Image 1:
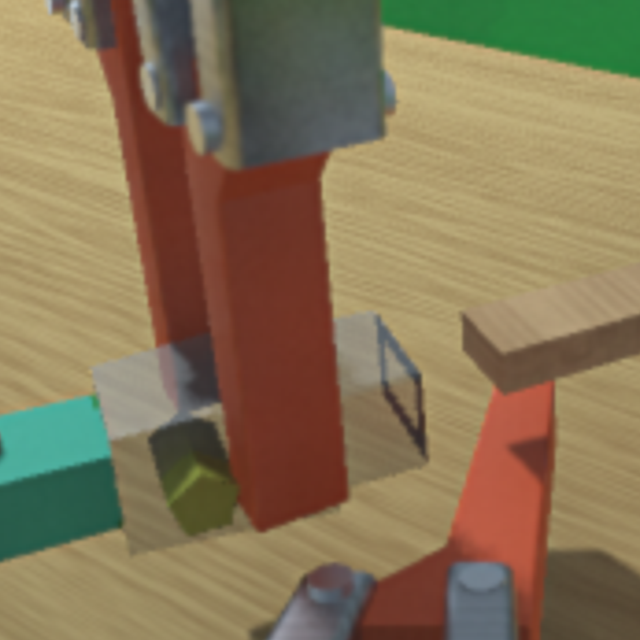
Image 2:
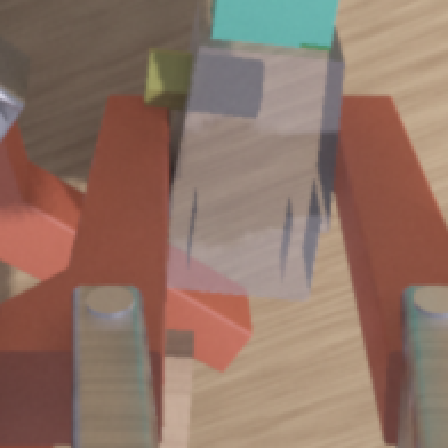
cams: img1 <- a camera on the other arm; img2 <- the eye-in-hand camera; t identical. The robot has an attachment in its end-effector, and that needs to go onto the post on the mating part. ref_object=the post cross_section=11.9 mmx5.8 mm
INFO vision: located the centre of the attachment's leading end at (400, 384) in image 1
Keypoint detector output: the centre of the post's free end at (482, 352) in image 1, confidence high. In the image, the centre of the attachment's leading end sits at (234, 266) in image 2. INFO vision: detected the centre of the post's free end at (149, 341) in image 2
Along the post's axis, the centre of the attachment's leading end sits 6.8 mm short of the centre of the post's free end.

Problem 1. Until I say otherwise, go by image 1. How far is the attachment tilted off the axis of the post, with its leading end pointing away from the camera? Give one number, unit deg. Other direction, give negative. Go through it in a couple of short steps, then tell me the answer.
If it were straight, the attachment would be seen about 74° from end-on
It's seen about 77° from end-on
Its tail end leans 77 - 74 = 3° farther from the camera, so its leading end points closer to the camera
=> -3
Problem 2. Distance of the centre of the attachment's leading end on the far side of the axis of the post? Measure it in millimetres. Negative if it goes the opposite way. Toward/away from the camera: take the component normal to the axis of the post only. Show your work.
Image 1: leading end at (400, 384), post at (482, 352)
Image 2: leading end at (234, 266), post at (149, 341)
Let g be the gap along the axis, d the offset away from image 1's camera, and s the offset downward in image 1
s ≈ 1.1 mm
In image 1 it looks 11.0 mm out along the axis: 0.94 g + 0.34 d = 11.0
In image 2 it looks 11.0 mm across the axis (right is positive): 0.85 d - 0.52 s = 11.0
Solving: g = 6.8 mm, d = 13.6 mm
=> 13.6
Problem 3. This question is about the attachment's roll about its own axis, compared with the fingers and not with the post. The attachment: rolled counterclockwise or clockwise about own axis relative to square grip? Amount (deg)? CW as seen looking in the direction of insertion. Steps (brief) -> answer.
Across its leading end, its midline runs from (396, 338) to (404, 429)
Square in the fingers, that would run from (396, 338) to (404, 429)
So it's rolled about 0°
=> 0°
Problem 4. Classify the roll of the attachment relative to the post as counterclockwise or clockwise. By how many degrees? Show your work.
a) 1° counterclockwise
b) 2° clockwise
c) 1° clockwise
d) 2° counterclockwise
Across its leading end, its midline runs from (396, 338) to (404, 429)
Matched to the post, that would run from (397, 338) to (404, 429)
So it's rolled about 2° counterclockwise
=> d
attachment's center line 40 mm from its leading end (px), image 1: (66, 469)
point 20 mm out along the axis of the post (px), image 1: (322, 397)
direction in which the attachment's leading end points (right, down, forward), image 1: [0.89, -0.18, 0.41]
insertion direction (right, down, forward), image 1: [0.86, -0.19, 0.46]
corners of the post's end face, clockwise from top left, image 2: (106, 324), (194, 330), (193, 358), (102, 352)
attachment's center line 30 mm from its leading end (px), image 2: (263, 66)
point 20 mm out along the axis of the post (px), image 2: (156, 207)
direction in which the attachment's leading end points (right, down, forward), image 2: [-0.12, 0.95, 0.29]
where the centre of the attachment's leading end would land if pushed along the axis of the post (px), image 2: (230, 309)
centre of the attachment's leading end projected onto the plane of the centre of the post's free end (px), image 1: (449, 370)
